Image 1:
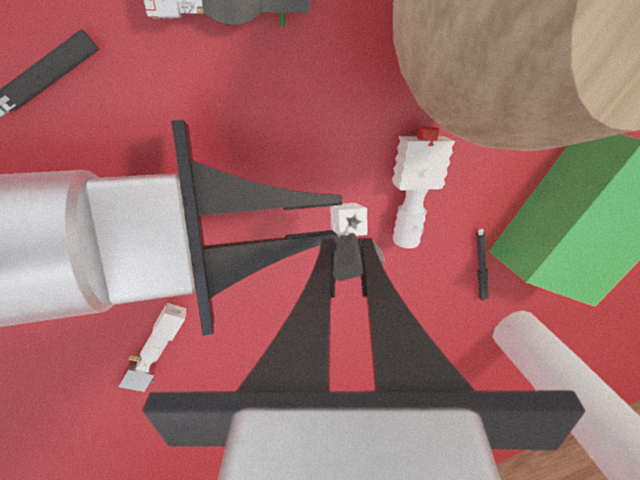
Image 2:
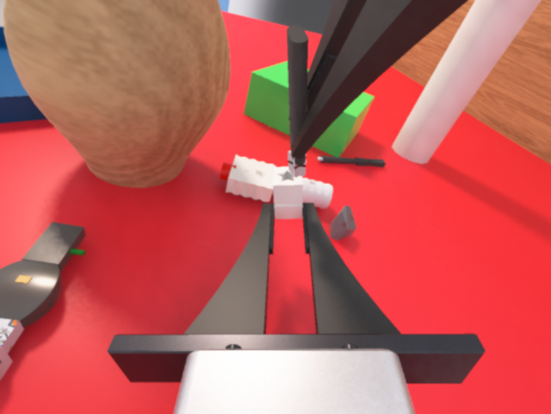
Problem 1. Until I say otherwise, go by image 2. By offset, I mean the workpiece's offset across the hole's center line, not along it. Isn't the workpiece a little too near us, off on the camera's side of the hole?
Yes

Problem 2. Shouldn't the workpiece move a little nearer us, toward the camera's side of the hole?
No

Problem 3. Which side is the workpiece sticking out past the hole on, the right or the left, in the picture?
right

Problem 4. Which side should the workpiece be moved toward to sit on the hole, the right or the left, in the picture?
left

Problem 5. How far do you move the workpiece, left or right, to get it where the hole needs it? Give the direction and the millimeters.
5.0 mm left

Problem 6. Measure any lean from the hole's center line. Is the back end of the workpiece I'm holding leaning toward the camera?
Yes.

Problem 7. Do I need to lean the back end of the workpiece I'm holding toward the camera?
No.

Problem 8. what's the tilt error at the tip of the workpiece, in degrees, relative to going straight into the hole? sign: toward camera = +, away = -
-14°

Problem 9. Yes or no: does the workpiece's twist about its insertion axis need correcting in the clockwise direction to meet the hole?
Yes

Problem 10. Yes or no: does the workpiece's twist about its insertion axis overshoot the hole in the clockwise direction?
No
